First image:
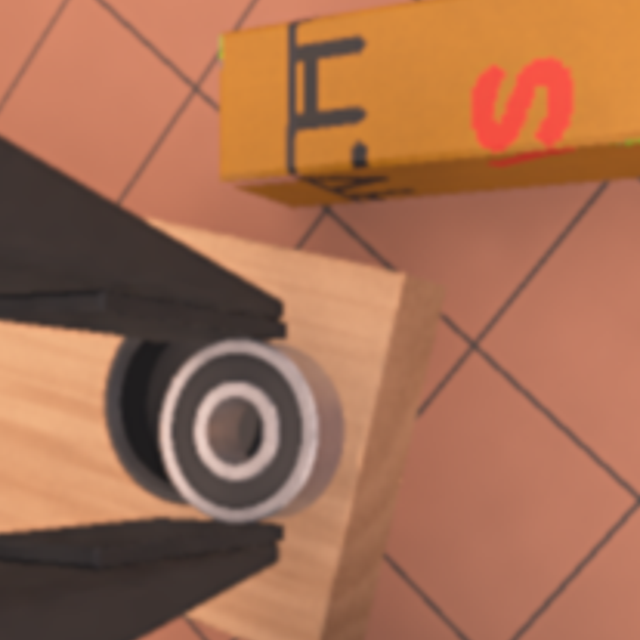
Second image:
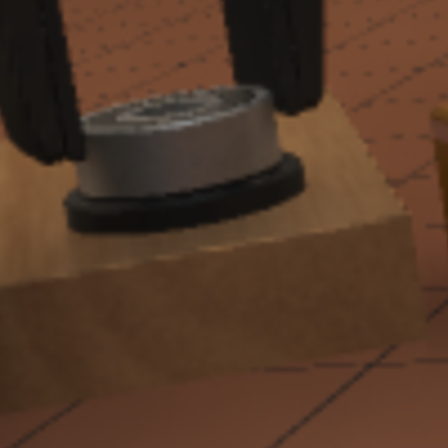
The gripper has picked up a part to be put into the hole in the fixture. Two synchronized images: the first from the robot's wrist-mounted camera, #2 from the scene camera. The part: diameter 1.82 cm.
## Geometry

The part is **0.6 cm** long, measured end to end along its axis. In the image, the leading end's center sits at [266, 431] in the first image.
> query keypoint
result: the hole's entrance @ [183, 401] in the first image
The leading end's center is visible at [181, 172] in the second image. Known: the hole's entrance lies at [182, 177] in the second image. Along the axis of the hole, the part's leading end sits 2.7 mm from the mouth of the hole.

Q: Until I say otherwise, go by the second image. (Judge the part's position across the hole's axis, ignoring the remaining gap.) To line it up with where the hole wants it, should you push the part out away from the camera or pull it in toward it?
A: Push out

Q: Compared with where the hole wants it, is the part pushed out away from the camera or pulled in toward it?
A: Pulled in

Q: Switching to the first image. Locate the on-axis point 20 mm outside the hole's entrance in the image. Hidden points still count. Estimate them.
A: [57, 395]

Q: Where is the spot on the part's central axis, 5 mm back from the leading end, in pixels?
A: [239, 430]

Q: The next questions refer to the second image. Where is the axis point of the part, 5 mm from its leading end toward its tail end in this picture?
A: [171, 117]

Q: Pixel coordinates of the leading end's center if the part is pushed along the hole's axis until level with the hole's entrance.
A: [186, 202]

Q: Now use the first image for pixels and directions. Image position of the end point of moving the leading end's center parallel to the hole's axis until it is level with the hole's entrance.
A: [280, 431]

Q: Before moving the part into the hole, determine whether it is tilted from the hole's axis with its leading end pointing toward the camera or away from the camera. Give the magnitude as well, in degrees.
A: 0 deg

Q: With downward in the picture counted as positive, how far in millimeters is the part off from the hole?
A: +3 mm
